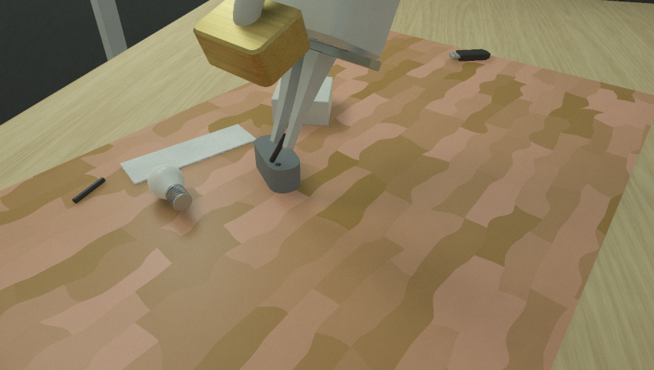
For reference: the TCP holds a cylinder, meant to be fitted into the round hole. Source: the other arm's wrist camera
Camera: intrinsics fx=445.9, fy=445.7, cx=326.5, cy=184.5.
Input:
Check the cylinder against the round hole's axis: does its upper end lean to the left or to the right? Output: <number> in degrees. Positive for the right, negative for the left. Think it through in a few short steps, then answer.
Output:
Tip at [271, 160]
20 mm back along its center line: [281, 143]
If it were straight, that would be at [270, 136]
The difference has a component of 10.9 px to the right
At about 1.43 px/mm, that's 10.9 / 1.43 = 7.6 mm
Its upper end leans asin(7.6 / 20) = 22° that way, so its tip points to the left
Final answer: 22
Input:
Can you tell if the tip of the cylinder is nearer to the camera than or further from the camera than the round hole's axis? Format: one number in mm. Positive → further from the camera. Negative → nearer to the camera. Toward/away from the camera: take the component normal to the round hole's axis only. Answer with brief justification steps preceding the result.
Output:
Tip at [271, 160], round hole at [278, 164]
Gap along the axis ≈ 1.1 mm
Pushed straight in, it lands at [271, 161]
Its miss has a component of 3.1 px further from the camera
Scale that way ≈ 0.76 px/mm
Offset = 3.1 / 0.76 = 4.1 mm
Final answer: 4.1
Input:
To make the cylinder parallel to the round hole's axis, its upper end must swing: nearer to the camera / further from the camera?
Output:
Further
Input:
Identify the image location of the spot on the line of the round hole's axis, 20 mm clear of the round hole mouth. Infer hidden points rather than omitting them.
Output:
[276, 140]
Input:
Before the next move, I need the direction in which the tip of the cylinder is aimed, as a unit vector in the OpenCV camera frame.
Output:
[-0.43, 0.56, 0.71]
